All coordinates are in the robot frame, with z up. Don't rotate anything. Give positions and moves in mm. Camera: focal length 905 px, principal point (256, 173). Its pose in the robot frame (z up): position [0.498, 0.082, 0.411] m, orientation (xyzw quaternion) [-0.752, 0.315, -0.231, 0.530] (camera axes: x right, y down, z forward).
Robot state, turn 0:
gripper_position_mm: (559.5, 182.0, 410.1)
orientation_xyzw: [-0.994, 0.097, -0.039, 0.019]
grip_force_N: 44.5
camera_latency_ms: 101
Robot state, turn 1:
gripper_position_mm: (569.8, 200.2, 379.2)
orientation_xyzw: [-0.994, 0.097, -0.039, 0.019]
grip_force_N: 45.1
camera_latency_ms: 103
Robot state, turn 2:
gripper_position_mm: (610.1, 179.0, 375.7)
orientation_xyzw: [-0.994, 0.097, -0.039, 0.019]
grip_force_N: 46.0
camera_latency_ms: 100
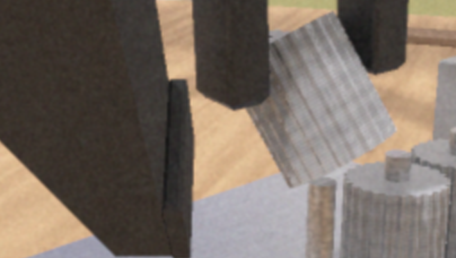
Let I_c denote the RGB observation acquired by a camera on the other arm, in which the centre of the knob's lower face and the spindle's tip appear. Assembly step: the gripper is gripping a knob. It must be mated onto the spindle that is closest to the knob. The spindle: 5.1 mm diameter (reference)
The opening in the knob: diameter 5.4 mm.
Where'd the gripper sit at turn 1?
(569.8, 200.2, 379.2)
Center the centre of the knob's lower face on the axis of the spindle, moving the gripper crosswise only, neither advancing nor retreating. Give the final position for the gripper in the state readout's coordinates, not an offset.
(611.1, 184.0, 375.7)
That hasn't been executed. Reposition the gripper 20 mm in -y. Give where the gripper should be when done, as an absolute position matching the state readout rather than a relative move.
(610.1, 159.0, 375.7)
